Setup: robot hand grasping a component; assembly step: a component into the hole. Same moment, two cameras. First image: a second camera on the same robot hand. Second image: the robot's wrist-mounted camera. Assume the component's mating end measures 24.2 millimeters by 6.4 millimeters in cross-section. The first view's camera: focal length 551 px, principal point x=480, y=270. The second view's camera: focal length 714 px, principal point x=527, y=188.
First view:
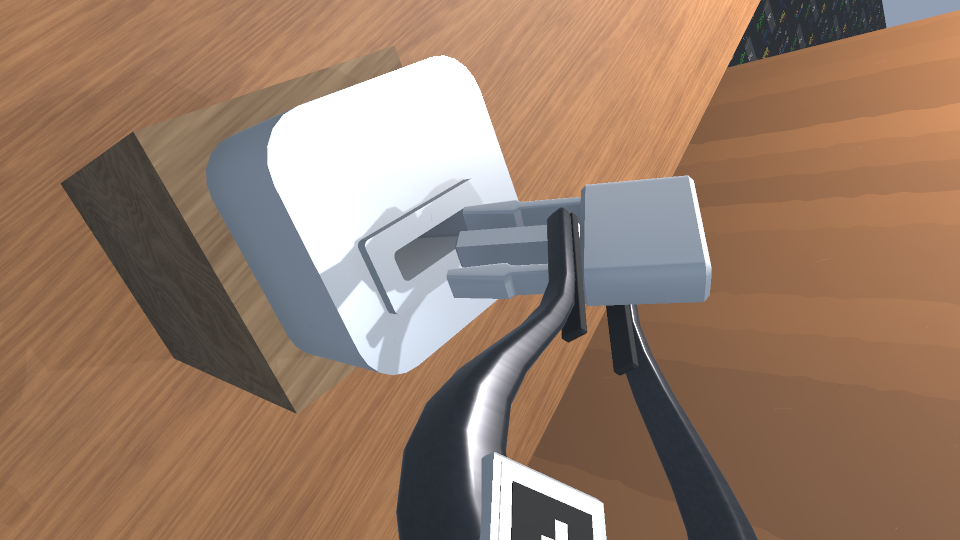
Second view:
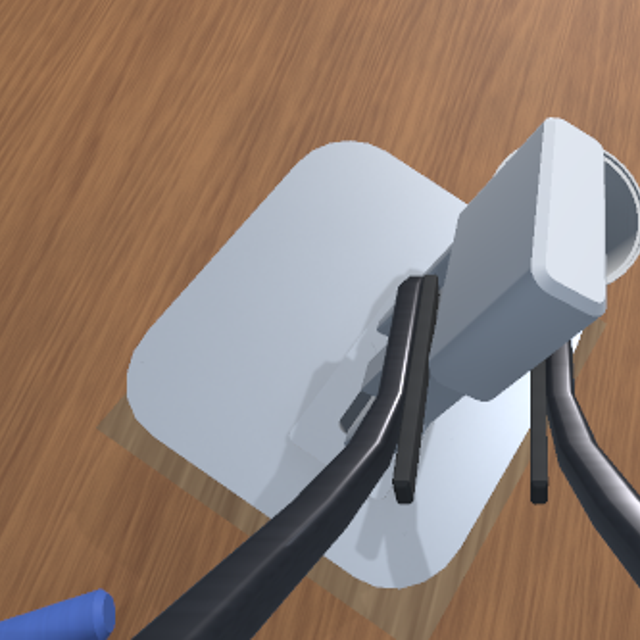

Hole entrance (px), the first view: x=438, y=242
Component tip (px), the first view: x=459, y=250
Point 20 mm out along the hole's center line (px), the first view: x=499, y=240
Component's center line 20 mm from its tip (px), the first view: x=553, y=244
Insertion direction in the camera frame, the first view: [-0.69, -0.01, 0.72]
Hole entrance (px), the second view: x=400, y=372
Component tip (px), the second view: x=382, y=385
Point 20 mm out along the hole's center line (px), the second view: x=404, y=350
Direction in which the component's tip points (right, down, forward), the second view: [-0.57, 0.59, 0.57]
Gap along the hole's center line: 12.5 mm
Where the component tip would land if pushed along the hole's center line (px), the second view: x=382, y=396
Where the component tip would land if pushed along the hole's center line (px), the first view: x=423, y=250
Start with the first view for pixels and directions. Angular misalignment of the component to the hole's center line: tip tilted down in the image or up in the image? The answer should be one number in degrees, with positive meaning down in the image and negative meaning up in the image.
+2
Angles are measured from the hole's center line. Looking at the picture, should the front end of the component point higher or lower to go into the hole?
higher
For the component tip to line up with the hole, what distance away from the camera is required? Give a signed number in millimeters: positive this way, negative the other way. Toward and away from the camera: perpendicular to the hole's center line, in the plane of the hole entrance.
+4.5
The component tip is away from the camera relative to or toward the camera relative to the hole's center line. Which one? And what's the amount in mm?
Toward, 4.5 mm
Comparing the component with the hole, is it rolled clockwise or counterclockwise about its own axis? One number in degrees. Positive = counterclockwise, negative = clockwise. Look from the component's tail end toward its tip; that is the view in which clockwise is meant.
+17
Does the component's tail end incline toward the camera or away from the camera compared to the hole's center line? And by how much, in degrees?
Away, 32°
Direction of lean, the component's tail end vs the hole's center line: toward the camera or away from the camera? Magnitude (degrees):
Away, 32°
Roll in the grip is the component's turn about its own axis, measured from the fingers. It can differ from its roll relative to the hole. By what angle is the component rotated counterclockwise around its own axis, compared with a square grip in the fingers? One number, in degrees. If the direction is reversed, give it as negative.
-5
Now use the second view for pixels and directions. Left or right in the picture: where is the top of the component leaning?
Right
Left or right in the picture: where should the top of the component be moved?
Left
